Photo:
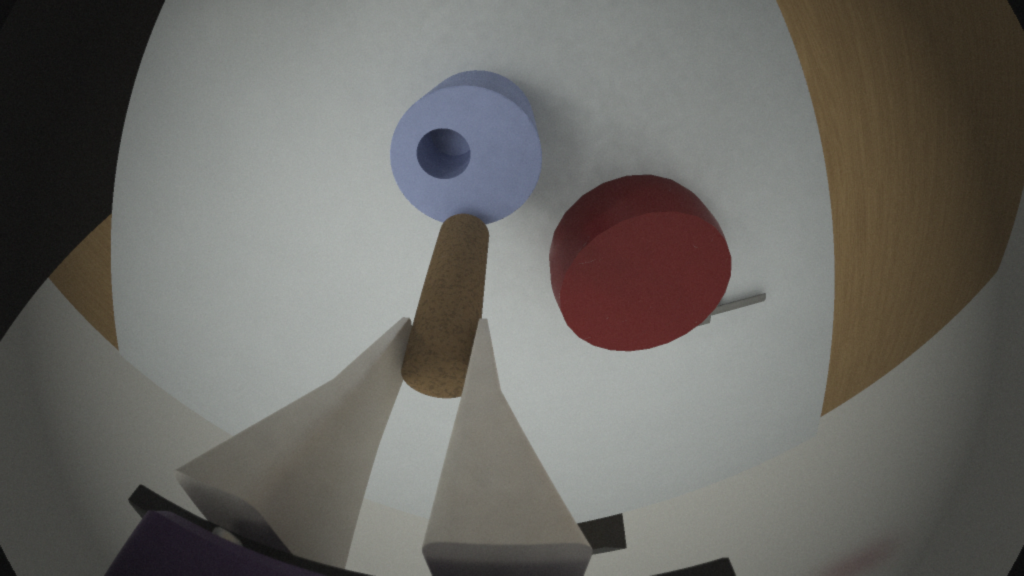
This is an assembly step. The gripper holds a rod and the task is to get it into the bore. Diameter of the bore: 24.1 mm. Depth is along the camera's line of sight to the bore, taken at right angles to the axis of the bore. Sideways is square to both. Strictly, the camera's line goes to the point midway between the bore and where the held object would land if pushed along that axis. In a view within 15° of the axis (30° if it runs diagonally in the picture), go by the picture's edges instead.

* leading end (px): [464, 235]
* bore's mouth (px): [443, 154]
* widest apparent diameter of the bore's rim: 54 px
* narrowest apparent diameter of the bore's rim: 50 px
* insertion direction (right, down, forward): [0.00, -0.66, 0.76]
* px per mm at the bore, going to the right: 2.3
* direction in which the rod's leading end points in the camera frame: [0.00, -0.66, 0.76]
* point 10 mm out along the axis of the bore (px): [439, 162]
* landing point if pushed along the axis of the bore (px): [465, 228]
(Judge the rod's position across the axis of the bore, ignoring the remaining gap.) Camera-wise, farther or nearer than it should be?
Farther
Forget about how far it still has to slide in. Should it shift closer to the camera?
Yes
